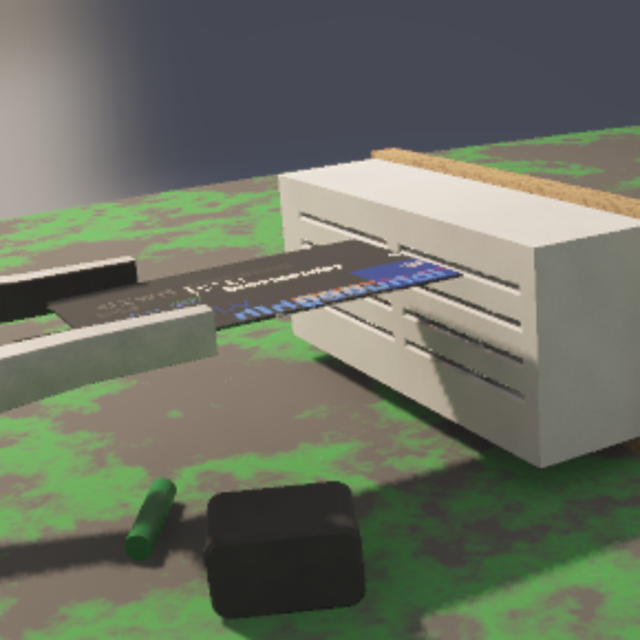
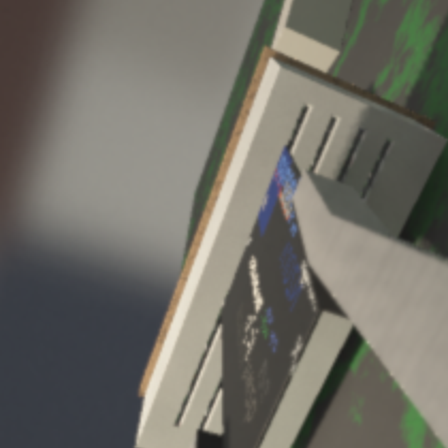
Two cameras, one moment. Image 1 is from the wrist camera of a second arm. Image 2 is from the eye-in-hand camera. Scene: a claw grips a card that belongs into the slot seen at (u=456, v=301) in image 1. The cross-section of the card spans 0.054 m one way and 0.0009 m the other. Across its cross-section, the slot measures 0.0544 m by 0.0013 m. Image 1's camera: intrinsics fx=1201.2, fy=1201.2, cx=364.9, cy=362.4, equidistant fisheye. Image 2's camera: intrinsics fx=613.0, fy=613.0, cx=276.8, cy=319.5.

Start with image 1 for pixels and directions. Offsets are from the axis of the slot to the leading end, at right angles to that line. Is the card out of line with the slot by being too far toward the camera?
No
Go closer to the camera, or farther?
Closer.
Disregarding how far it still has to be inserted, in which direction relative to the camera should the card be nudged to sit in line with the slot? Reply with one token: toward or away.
toward
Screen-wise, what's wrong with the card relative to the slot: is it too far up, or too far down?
It's too far up on the screen.
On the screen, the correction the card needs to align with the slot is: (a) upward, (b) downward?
(b) downward
